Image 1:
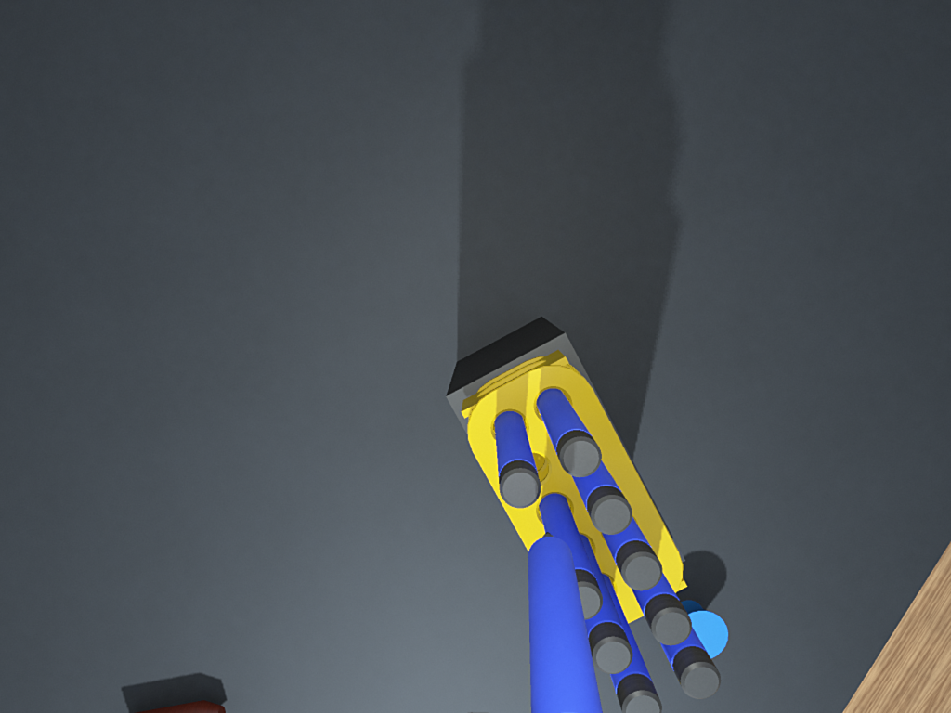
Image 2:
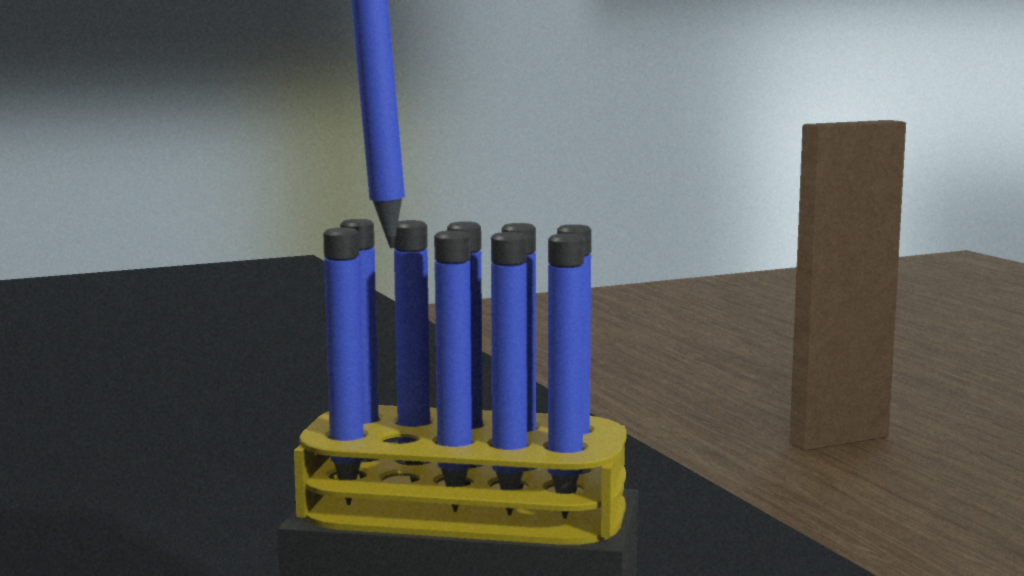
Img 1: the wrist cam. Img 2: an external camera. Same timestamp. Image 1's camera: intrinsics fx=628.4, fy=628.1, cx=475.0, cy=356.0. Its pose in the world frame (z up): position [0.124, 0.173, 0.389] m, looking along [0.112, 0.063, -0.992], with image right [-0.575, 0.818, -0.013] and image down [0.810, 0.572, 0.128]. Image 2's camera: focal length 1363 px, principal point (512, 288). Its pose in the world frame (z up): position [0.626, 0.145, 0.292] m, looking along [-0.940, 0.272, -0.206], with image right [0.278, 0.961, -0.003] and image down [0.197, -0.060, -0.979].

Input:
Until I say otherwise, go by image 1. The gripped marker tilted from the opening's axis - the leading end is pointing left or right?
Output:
Right
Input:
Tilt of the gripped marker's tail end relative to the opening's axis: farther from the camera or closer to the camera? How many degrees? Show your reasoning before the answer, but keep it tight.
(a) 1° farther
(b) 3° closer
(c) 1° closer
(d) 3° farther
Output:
Leading end at (547, 533)
50 mm back along its center line: (556, 619)
If it were straight, that would be at (570, 626)
The difference has a component of 10.2 px closer to the camera
At about 4.28 px/mm, that's 10.2 / 4.28 = 2.4 mm
Its tail end leans asin(2.4 / 50) = 3° that way, so its leading end points farther from the camera
Final answer: b
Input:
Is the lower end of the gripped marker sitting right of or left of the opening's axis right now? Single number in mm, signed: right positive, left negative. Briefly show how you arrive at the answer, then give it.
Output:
Leading end at (547, 533), opening at (532, 469)
Gap along the axis ≈ 67.3 mm
Pushed straight in, it lands at (530, 466)
Its miss has a component of 1.0 px left
Scale that way ≈ 2.48 px/mm
Offset = 1.0 / 2.48 = 0.4 mm
Final answer: -0.4
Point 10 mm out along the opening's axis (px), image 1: (534, 477)
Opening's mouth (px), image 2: (400, 436)
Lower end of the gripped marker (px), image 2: (391, 248)
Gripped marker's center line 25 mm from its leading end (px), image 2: (385, 175)
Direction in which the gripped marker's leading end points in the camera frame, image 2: [0.07, 0.97, 0.23]
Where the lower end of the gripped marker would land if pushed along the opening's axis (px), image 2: (395, 436)
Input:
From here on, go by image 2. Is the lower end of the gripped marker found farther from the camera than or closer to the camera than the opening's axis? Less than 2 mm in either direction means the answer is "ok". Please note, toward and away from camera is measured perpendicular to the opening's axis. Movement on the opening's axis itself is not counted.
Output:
ok
